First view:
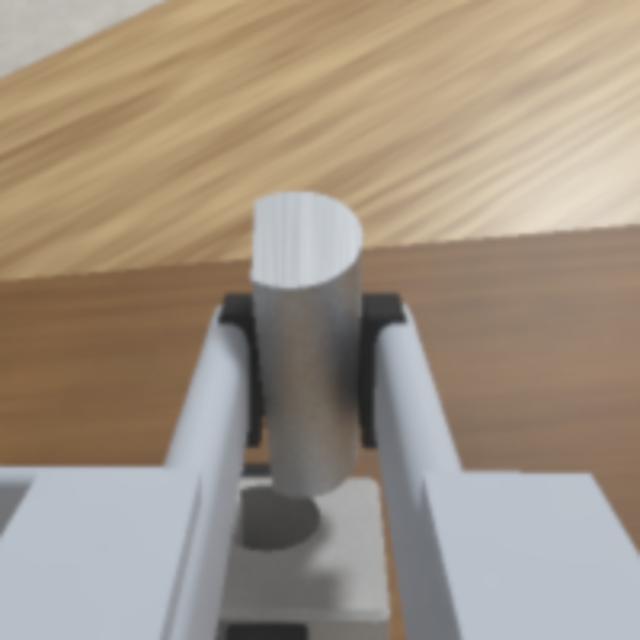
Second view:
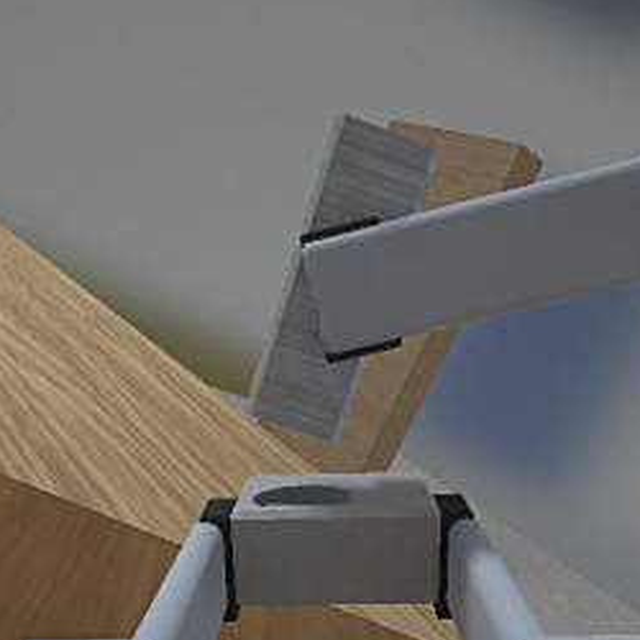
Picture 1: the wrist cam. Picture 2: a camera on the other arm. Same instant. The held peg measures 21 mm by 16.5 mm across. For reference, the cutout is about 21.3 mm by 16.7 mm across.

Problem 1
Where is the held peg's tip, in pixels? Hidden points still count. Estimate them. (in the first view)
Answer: (303, 452)

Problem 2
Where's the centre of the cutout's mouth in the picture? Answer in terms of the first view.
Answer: (268, 516)

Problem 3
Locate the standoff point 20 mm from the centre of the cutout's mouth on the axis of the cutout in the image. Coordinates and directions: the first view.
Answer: (265, 434)

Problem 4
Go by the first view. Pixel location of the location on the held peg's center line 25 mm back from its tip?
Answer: (299, 371)

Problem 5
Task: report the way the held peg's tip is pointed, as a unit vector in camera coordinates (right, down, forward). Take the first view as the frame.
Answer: [0.08, 0.63, 0.78]

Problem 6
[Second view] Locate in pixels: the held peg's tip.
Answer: (292, 423)

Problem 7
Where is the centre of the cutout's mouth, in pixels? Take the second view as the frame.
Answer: (303, 497)

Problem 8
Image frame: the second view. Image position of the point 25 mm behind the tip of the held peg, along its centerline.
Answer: (331, 306)

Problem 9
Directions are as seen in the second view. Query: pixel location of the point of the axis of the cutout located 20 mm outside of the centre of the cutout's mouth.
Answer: (300, 400)

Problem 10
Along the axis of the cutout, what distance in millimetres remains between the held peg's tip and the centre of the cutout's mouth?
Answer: 14.2 mm

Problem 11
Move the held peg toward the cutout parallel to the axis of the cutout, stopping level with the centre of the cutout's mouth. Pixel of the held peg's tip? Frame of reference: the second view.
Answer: (294, 489)

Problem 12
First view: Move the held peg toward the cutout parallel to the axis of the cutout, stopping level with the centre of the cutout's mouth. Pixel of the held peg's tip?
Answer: (304, 509)

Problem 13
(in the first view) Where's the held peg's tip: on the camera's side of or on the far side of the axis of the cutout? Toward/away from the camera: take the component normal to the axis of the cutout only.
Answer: far side

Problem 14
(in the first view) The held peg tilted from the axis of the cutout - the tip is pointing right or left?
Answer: right

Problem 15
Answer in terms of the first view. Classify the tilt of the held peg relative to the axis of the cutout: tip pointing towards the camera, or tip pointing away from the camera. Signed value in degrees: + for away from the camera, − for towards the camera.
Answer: 20

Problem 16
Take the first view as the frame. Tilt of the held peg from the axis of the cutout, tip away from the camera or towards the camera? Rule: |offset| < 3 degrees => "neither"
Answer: away

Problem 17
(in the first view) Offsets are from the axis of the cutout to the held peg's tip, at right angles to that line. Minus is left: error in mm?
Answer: 7.4 mm

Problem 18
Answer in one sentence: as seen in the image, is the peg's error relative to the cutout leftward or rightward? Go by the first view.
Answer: Its error is rightward.
